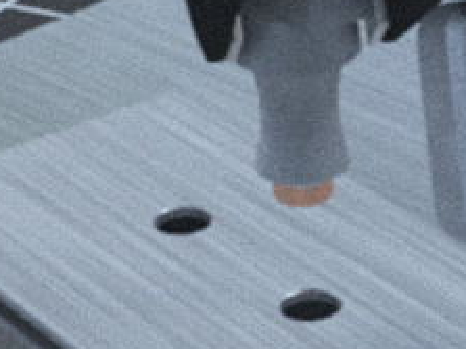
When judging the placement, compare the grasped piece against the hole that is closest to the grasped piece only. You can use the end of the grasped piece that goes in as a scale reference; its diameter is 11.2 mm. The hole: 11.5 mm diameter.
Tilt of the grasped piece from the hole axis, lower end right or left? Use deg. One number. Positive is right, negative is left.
-0.2
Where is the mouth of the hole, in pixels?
x=310, y=305
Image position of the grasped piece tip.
x=303, y=193
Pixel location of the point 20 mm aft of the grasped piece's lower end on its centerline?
x=298, y=95
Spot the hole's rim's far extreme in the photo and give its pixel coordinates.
x=309, y=289
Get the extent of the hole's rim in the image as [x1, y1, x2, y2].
[279, 289, 340, 320]
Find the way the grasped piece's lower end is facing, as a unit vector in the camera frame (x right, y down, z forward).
[0.04, 0.86, 0.51]
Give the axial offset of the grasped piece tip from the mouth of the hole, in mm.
23.8 mm
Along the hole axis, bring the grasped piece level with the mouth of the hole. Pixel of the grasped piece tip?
x=310, y=305
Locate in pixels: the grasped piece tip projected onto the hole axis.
x=303, y=193
